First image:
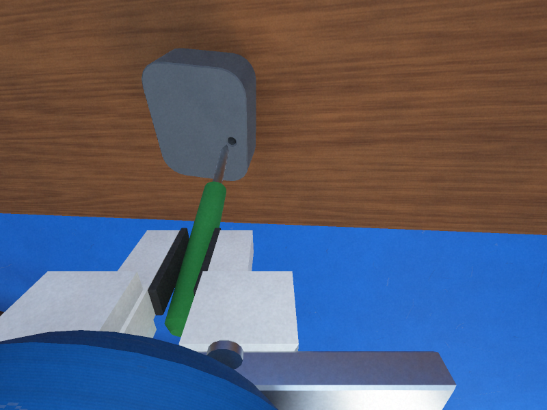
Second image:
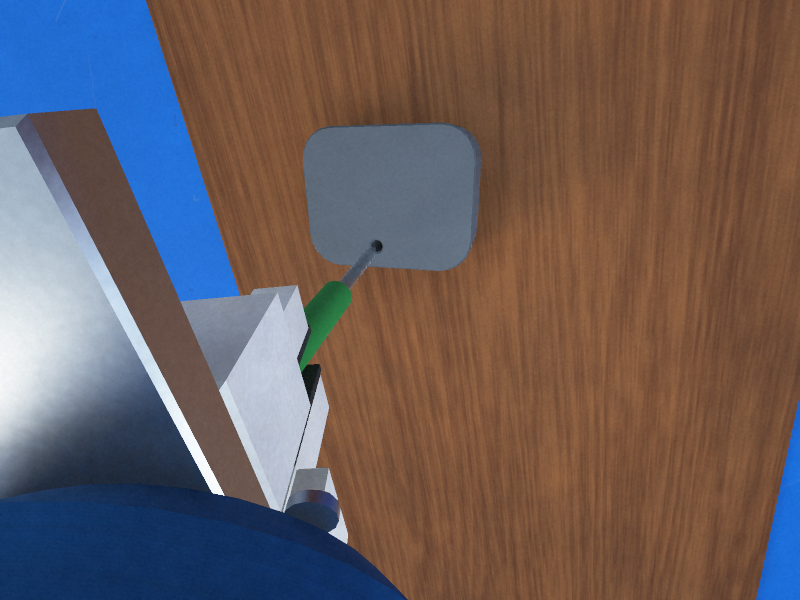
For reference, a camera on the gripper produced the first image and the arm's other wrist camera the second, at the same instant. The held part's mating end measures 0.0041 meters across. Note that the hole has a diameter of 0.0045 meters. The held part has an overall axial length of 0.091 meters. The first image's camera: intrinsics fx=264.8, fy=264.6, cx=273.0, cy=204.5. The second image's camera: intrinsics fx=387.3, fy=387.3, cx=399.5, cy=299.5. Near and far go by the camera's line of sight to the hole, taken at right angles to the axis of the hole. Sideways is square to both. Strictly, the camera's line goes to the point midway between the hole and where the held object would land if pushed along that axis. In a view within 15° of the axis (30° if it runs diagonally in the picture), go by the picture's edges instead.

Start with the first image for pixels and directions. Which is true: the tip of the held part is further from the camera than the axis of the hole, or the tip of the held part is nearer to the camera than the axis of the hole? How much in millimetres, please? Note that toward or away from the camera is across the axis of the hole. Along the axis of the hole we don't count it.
Nearer, 0.8 mm
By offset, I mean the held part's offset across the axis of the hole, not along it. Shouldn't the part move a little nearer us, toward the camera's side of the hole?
No
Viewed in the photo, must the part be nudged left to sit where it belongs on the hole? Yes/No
No
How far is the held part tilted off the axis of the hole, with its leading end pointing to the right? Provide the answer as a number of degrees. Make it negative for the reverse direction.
-7
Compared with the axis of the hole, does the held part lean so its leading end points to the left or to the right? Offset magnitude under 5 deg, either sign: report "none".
Left
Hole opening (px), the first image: (231, 141)
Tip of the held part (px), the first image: (226, 144)
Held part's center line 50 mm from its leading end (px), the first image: (208, 216)
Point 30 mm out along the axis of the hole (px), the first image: (213, 176)
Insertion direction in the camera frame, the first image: [0.14, -0.68, 0.72]
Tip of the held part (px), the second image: (374, 247)
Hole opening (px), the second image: (376, 246)
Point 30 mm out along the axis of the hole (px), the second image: (345, 269)
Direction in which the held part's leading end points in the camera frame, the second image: [0.25, -0.49, 0.83]
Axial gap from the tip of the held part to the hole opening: 5.7 mm
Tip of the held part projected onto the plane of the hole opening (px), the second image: (379, 244)
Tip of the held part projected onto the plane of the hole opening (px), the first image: (229, 139)
